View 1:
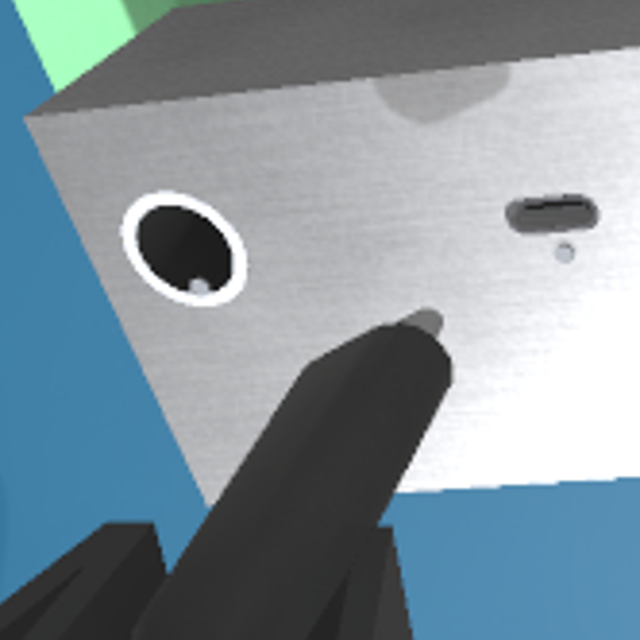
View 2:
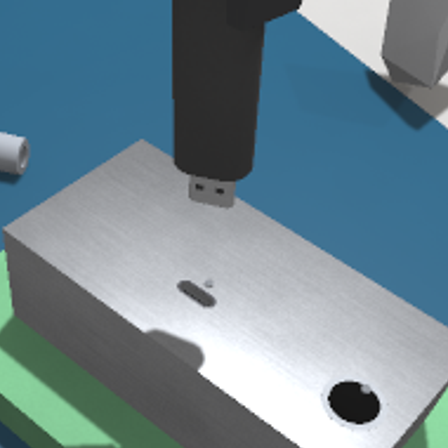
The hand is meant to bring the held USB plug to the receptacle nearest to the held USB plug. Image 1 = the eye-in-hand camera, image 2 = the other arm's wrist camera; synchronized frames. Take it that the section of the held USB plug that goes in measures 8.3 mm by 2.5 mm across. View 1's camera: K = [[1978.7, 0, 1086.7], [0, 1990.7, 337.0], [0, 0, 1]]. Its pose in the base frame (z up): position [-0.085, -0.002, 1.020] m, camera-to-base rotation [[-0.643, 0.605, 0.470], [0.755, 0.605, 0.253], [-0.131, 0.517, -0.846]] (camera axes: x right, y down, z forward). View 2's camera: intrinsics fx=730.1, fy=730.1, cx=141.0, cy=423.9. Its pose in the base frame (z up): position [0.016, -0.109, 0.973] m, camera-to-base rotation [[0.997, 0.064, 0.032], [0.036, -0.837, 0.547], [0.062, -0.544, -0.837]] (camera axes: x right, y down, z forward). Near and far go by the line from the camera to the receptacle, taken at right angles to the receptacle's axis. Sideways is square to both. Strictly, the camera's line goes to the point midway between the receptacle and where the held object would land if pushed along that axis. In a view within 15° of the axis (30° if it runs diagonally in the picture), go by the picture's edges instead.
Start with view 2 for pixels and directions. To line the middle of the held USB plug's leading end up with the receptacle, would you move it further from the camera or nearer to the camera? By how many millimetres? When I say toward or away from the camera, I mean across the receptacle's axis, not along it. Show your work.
View 2: tip at [211, 201], receptacle at [196, 294]
View 1: tip at [402, 333], receptacle at [552, 214]
Let g be the gap along the axis, d the offset away from view 2's camera, and s the offset to the right in view 2
s ≈ -0.3 mm
In view 2 it looks 16.4 mm out along the axis: 0.69 g + 0.72 d = 16.4
In view 1 it looks -3.8 mm across the axis (right is positive): 0.99 d - 0.15 s = -3.8
Solving: g = 27.8 mm, d = -3.9 mm
Final answer: 3.9 mm further
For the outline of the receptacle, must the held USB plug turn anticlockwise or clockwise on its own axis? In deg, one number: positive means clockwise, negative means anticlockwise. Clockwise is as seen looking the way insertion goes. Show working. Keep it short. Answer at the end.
Across its tip, its midline runs from [189, 197] to [233, 206]
Matched to the receptacle, that would run from [193, 193] to [229, 210]
So it's rolled about 20° anticlockwise
Final answer: +20
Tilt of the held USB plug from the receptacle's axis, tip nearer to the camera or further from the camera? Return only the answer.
nearer
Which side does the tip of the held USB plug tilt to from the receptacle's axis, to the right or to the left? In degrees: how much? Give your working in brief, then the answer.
Tip at [211, 201]
30 mm back along its center line: [218, 24]
If it were straight, that would be at [241, 34]
The difference has a component of 24.5 px to the left
At about 6.92 px/mm, that's 24.5 / 6.92 = 3.5 mm
Its tail end leans asin(3.5 / 30) = 7° that way, so its tip points to the right
Final answer: 7 deg right
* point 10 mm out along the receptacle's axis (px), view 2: [202, 259]
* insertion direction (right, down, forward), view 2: [-0.06, 0.54, 0.84]
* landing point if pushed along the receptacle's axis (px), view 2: [192, 307]
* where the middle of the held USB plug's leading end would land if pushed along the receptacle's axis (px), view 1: [524, 184]
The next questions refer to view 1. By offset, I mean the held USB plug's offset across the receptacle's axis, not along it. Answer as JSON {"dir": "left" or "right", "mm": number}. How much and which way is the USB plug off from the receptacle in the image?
{"dir": "left", "mm": 3.8}
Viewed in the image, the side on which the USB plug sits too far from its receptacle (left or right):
Left
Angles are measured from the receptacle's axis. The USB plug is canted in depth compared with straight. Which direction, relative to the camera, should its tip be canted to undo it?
Toward the camera
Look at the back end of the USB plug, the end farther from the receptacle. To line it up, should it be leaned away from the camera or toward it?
Away
